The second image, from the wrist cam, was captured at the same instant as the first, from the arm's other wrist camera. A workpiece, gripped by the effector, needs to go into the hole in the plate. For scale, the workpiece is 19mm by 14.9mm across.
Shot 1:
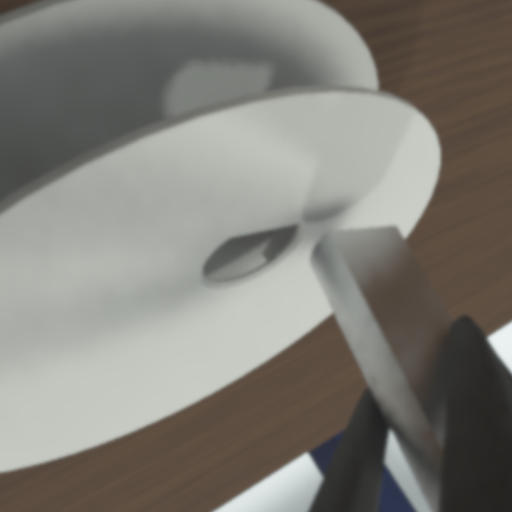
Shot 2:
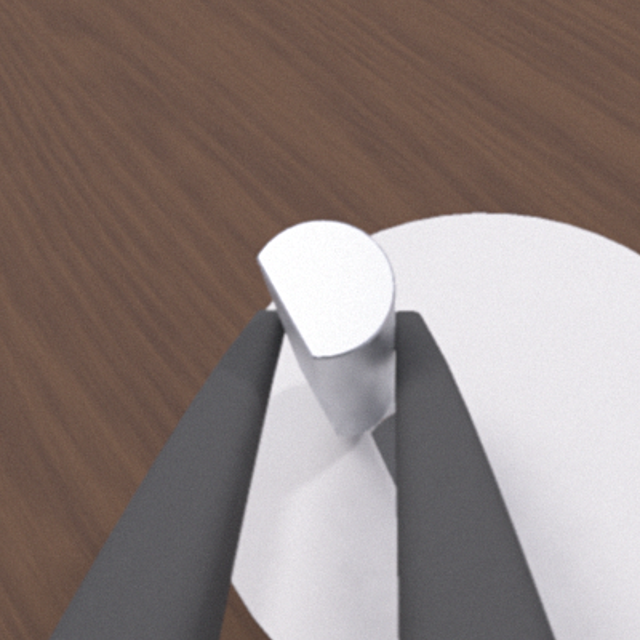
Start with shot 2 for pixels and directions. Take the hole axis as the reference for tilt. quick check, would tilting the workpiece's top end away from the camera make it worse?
no
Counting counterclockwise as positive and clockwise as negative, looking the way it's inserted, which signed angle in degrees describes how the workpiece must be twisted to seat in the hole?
-7°
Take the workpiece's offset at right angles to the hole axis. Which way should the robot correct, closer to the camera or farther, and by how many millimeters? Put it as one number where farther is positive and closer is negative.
-12 mm
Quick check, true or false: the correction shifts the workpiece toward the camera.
True
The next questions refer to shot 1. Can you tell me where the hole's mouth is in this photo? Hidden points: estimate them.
(255, 252)
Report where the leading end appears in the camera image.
(353, 244)
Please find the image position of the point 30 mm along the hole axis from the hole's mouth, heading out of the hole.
(338, 378)
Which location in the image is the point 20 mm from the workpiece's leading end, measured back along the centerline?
(396, 324)
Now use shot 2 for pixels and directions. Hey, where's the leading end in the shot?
(343, 388)
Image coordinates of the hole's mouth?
(415, 454)
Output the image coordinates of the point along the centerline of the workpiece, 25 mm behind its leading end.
(335, 352)
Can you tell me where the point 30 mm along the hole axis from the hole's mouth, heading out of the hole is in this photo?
(414, 386)
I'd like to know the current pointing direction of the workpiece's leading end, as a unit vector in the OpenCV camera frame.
[0.00, 0.47, 0.88]
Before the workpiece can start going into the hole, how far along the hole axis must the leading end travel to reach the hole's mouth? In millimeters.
8 mm
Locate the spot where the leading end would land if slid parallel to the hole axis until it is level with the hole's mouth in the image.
(346, 407)
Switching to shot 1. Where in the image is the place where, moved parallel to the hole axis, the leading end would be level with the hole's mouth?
(331, 213)
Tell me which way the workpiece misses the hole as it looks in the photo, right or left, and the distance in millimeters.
Right, 17 millimeters
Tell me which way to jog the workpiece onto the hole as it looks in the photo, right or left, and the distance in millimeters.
Left, 17 millimeters
